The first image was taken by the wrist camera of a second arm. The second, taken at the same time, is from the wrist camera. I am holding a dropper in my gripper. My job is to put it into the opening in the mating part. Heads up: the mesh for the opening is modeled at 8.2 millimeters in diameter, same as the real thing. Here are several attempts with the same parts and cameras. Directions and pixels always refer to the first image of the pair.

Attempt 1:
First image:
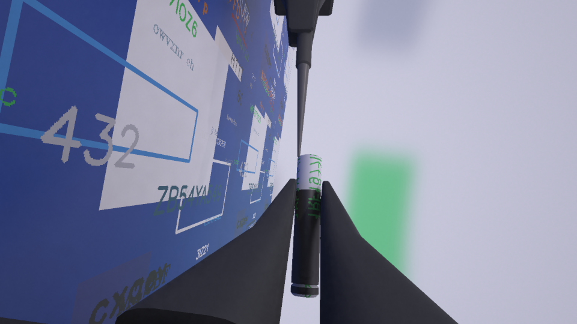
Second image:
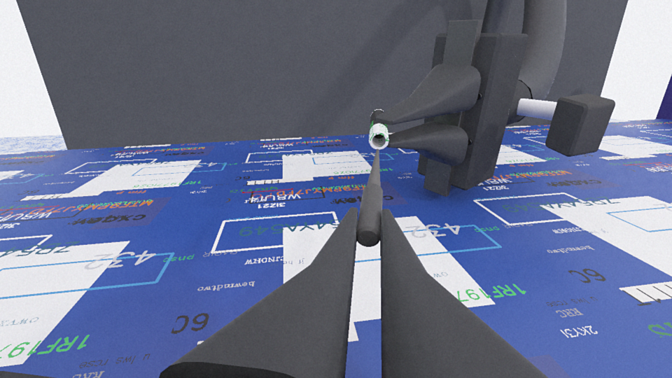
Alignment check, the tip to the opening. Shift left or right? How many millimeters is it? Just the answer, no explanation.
5.3 mm right
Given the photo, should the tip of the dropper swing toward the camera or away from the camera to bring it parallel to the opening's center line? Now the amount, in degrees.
2 degrees away
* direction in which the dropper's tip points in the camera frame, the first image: [-0.07, 0.93, -0.36]

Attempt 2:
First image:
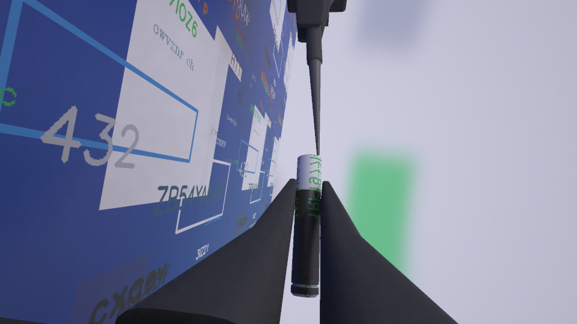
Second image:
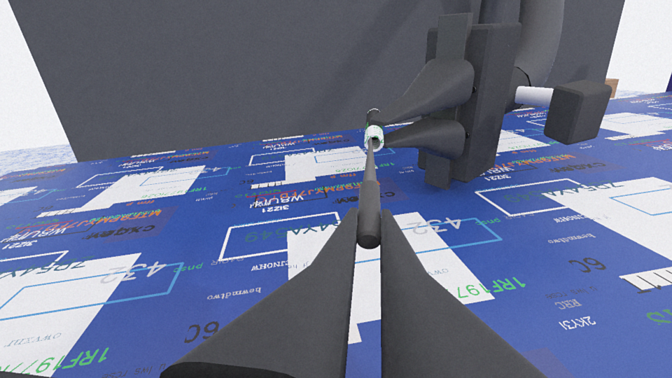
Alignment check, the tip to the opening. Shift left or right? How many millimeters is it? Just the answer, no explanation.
4.1 mm left
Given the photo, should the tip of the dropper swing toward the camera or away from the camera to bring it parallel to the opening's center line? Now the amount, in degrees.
0 degrees
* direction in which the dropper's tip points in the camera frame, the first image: [-0.01, 0.95, -0.33]

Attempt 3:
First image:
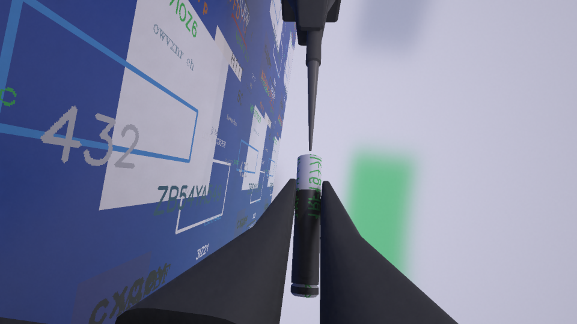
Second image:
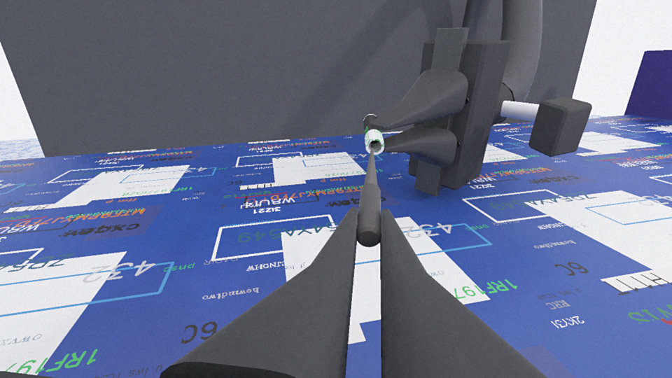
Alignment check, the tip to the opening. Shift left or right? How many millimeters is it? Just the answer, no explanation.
0.2 mm left
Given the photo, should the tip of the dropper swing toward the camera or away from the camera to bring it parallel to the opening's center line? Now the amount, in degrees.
3 degrees away
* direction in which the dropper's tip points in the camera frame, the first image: [-0.07, 0.92, -0.38]

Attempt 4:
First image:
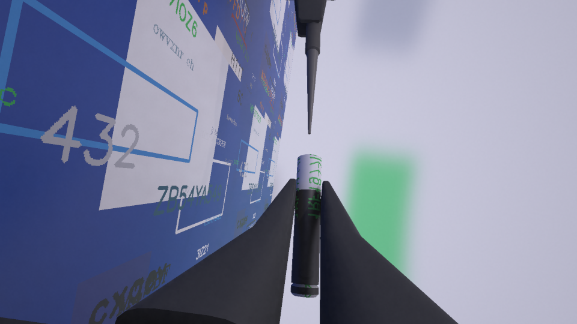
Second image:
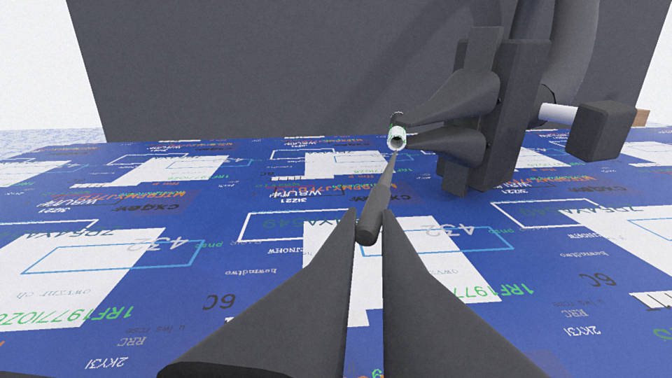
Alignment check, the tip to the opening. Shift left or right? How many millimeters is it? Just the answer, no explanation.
0.6 mm right
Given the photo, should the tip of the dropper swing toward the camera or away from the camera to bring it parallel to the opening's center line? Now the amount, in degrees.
6 degrees away
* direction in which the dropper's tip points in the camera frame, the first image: [-0.07, 0.91, -0.42]

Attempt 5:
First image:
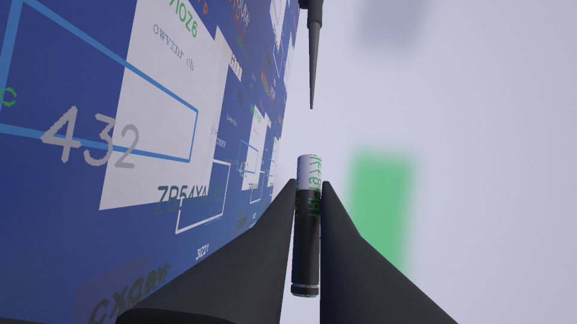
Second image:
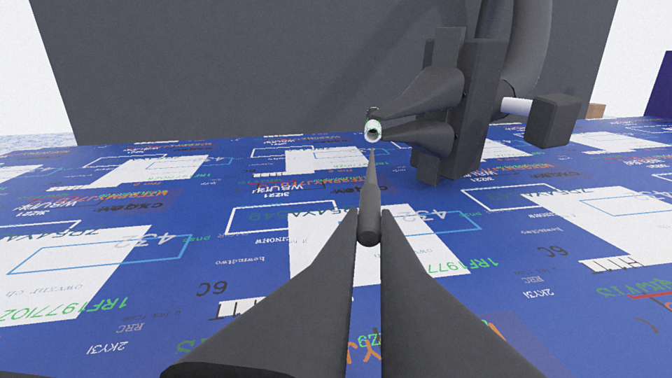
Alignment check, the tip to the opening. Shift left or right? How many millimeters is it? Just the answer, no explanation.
0.0 mm
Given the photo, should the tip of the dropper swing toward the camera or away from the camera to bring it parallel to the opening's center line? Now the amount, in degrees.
0 degrees
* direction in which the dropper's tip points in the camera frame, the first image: [-0.07, 0.94, -0.33]

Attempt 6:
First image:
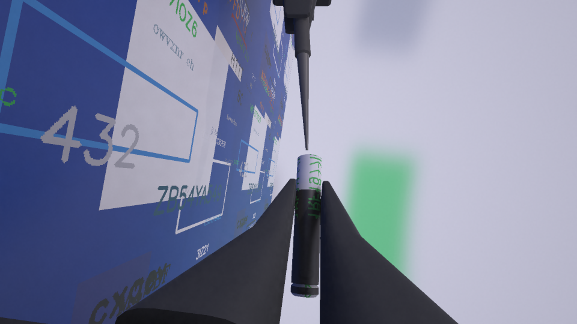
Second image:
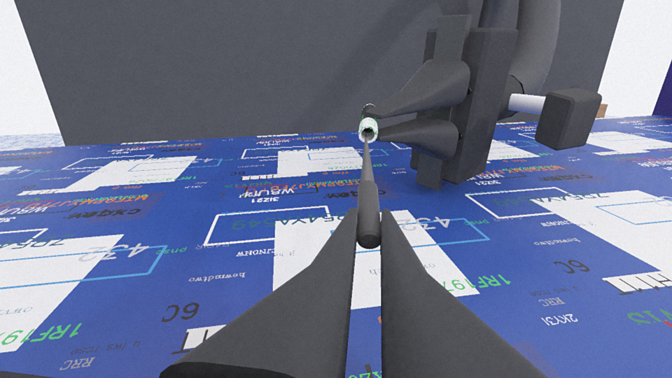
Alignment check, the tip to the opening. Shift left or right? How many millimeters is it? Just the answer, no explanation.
1.4 mm right
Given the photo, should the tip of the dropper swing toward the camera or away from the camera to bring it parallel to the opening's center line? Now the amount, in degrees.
3 degrees toward
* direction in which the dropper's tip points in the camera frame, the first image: [0.02, 0.96, -0.29]
